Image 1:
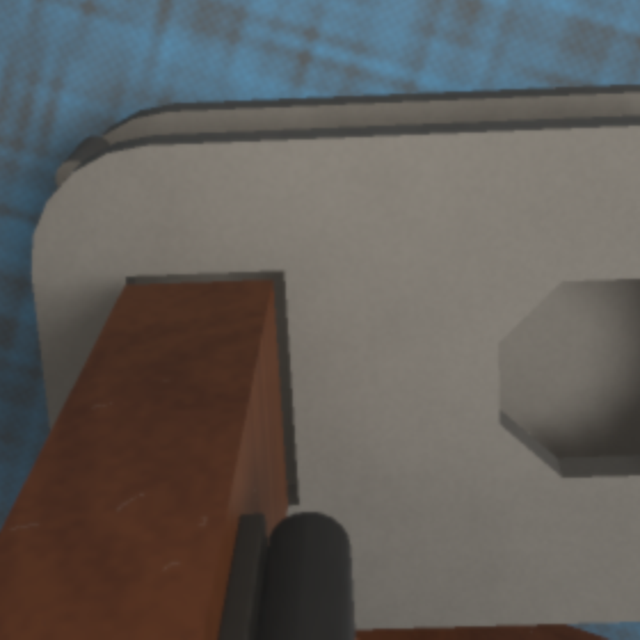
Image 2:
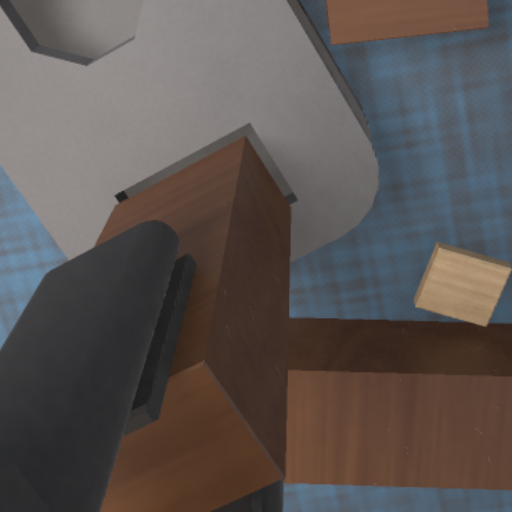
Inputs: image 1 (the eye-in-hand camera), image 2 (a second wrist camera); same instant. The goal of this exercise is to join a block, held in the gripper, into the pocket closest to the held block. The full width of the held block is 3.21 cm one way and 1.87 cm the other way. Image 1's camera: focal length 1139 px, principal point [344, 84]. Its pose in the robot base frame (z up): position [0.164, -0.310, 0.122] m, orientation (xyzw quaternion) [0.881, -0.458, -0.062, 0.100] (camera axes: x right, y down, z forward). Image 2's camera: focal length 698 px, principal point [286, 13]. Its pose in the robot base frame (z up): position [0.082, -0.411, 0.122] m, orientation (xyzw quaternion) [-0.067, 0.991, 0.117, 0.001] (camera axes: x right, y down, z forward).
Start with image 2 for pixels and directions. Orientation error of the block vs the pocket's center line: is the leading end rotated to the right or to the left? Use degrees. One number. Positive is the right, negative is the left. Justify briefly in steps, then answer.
Leading end at [203, 205]
50 mm back along its center line: [156, 381]
If it were straight, that would be at [155, 382]
The difference has a component of 0.2 px to the right
At about 7.08 px/mm, that's 0.2 / 7.08 = 0.0 mm
Its rear end leans asin(0.0 / 50) = 0° that way
Answer: 0
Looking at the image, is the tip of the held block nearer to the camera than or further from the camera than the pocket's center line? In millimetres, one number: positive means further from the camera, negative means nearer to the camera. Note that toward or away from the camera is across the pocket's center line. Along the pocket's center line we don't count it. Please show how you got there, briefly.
Image 2: leading end at [203, 205], pocket at [206, 197]
Image 1: leading end at [208, 396], pocket at [214, 393]
Let g be the gap along the axis, d the offset away from image 2's camera, and s the offset to the right in image 2
s ≈ -0.2 mm
In image 2 it looks 1.7 mm out along the axis: 0.49 g + 0.87 d = 1.7
In image 1 it looks 0.6 mm out along the axis: 0.49 g - 0.4 d + 0.77 s = 0.6
Solving: g = 2.1 mm, d = 0.7 mm
Answer: +0.7
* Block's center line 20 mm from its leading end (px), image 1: [184, 486]
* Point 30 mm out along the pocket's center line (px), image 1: [177, 534]
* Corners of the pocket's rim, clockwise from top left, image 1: [125, 276], [284, 270], [299, 505], [148, 510]
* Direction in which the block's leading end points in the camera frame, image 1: [0.02, -0.23, 0.97]
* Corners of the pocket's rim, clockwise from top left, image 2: [114, 195], [249, 122], [298, 200], [164, 269]
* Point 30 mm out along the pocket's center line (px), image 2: [183, 283]
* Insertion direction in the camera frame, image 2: [0.02, -0.23, 0.97]
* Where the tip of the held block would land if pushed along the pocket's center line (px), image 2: [204, 201]
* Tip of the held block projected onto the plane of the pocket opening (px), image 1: [210, 389]
